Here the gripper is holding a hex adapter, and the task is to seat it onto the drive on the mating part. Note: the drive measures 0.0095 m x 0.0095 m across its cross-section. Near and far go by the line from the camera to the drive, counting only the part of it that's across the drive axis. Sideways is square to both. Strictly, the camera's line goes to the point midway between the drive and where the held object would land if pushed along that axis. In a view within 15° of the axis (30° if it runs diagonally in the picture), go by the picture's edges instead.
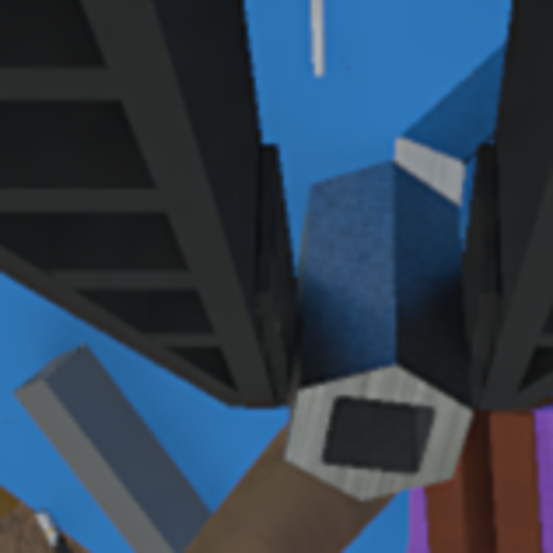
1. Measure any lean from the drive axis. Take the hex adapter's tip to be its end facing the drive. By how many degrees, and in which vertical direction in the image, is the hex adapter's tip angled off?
26.8° up
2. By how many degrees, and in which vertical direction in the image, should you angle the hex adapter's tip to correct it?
26.8° down
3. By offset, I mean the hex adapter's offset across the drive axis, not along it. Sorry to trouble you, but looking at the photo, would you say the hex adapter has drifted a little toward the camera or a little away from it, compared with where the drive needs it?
toward
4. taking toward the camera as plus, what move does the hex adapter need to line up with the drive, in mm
-4.5 mm
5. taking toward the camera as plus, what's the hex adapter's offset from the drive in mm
+4.5 mm
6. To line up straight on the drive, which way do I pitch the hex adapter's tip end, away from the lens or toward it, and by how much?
Toward the lens, 17.9°
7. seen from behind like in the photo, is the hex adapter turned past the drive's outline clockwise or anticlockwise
clockwise
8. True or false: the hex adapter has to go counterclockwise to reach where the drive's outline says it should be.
True.
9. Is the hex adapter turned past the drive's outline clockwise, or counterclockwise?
clockwise
